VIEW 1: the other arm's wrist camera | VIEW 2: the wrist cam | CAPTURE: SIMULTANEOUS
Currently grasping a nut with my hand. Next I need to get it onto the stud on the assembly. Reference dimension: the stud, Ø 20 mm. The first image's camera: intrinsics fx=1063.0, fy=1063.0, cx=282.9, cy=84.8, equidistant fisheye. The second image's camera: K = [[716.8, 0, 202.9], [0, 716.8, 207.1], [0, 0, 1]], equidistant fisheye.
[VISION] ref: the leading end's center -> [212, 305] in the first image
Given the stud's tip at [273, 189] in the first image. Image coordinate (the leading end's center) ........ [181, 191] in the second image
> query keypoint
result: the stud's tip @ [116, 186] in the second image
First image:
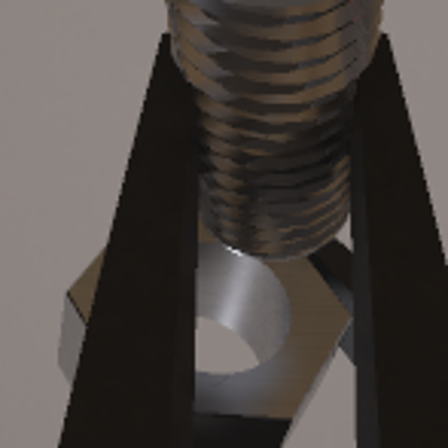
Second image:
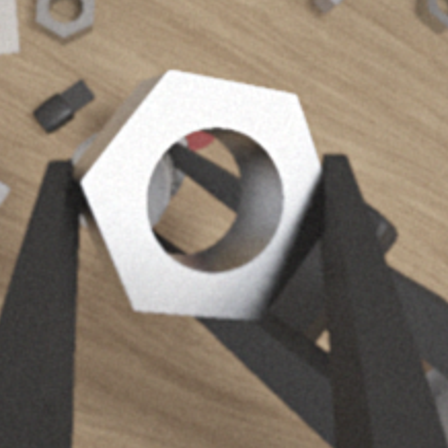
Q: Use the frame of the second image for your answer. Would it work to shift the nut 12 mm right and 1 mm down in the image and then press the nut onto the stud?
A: No. That move goes the wrong way. Swing the nut's tail end 18° left and 2° down in the image, pivoting on its leading end. Move the nut 12 mm left and 1 mm down in the image. Then slide it straight on.
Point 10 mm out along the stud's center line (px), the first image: [274, 228]
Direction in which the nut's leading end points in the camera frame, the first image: [0.22, -0.72, -0.65]
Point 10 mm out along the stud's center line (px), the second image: [109, 193]
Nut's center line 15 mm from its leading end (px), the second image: [212, 199]
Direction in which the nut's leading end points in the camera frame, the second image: [-0.31, -0.09, 0.94]
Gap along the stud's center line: 14 mm
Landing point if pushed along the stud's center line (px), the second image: [183, 182]
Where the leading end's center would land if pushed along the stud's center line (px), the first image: [206, 258]
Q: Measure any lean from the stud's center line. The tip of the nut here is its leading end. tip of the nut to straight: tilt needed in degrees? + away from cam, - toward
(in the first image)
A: -12°
